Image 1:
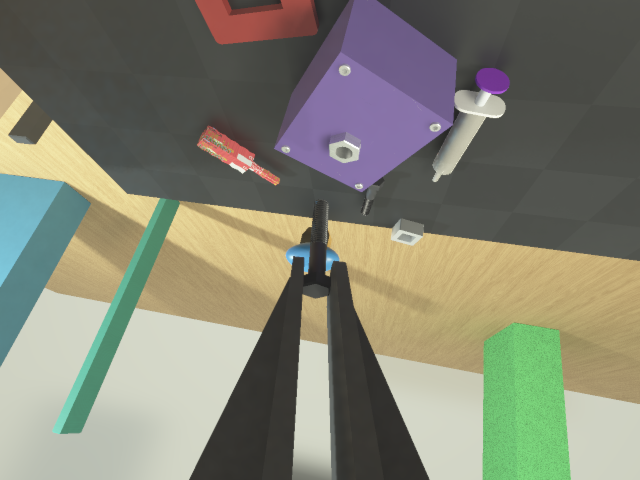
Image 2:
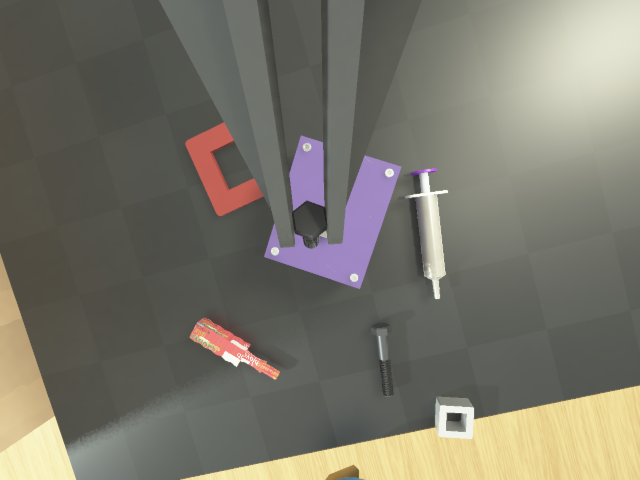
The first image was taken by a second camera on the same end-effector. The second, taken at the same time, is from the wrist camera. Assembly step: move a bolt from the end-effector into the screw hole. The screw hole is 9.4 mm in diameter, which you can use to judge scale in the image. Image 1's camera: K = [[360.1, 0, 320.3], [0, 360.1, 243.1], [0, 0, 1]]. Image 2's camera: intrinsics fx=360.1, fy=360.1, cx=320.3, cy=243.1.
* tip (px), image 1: (321, 204)
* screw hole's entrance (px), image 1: (343, 152)
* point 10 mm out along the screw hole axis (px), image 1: (340, 168)
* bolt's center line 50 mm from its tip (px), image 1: (315, 289)
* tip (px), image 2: (311, 241)
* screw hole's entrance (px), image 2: (325, 223)
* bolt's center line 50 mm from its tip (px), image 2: (309, 219)
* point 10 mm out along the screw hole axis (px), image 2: (324, 224)
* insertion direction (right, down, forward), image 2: [0.09, -0.09, 0.99]
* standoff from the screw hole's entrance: 29.0 mm
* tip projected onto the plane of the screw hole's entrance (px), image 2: (317, 237)
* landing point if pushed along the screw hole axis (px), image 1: (331, 159)
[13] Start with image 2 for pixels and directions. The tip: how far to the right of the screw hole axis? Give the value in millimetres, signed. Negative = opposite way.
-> -4.8
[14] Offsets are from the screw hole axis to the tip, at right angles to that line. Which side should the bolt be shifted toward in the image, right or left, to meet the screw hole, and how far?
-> Right, 4.8 mm
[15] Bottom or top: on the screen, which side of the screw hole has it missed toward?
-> bottom
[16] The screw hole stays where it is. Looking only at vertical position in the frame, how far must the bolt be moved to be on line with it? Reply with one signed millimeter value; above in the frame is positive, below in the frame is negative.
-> +7.9 mm
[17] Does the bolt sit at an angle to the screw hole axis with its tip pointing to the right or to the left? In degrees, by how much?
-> left, 6 degrees
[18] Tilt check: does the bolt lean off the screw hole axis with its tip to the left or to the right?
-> left
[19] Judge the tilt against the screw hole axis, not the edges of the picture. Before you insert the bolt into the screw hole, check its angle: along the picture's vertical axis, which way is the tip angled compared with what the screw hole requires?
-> Down
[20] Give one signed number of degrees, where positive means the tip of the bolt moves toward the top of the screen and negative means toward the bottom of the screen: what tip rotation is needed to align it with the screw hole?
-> 14
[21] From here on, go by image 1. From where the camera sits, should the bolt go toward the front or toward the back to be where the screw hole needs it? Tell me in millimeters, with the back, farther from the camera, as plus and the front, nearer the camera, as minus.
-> -7.5 mm
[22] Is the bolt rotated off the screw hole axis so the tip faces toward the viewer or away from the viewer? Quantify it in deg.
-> away, 13 degrees
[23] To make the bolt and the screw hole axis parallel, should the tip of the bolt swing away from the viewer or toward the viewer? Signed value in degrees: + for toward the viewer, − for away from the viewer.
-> 13
